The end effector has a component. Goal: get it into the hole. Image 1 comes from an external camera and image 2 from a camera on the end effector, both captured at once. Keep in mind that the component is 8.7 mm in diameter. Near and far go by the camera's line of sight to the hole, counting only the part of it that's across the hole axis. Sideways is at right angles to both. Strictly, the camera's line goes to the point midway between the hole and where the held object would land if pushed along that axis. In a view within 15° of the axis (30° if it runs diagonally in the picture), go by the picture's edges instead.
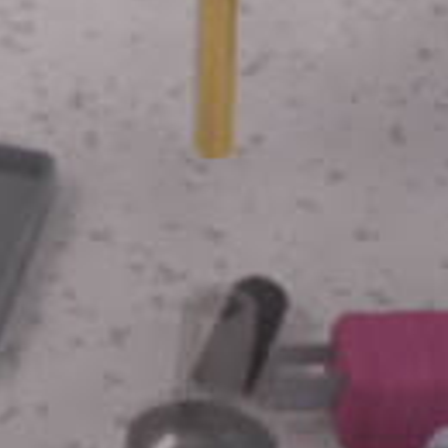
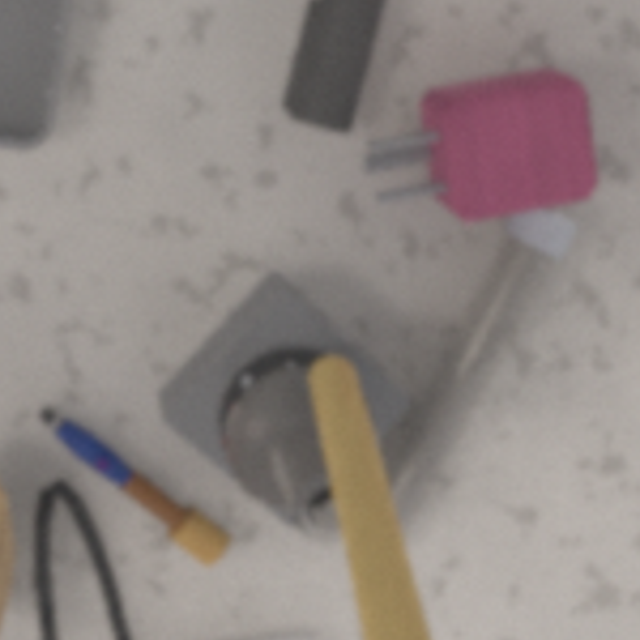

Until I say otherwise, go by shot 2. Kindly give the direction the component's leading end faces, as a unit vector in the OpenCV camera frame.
[0.08, -0.28, 0.96]
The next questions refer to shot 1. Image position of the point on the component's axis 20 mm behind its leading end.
x=214, y=78
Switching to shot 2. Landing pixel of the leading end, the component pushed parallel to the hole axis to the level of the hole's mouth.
x=316, y=349
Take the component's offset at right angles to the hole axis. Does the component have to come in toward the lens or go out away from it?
out
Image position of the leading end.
x=332, y=378
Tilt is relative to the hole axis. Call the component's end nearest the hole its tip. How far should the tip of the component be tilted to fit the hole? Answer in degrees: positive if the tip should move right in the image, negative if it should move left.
-5°
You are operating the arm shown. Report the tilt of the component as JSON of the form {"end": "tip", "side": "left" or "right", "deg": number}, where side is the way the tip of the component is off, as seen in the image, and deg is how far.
{"end": "tip", "side": "right", "deg": 5}
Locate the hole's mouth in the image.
x=330, y=508
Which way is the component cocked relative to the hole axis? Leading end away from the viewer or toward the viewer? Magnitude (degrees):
0°
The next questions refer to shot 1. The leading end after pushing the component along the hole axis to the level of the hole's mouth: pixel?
x=204, y=214
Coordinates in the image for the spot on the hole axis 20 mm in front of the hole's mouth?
x=229, y=233
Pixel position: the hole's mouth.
x=220, y=305
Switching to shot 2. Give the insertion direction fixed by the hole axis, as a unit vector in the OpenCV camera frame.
[0.01, -0.24, 0.97]
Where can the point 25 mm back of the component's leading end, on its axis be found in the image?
x=344, y=426
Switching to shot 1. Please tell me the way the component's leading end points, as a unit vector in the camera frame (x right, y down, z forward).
[0.12, 0.77, 0.62]
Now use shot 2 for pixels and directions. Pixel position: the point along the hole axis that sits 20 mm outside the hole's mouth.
x=347, y=547
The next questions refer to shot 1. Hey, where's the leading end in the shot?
x=212, y=148
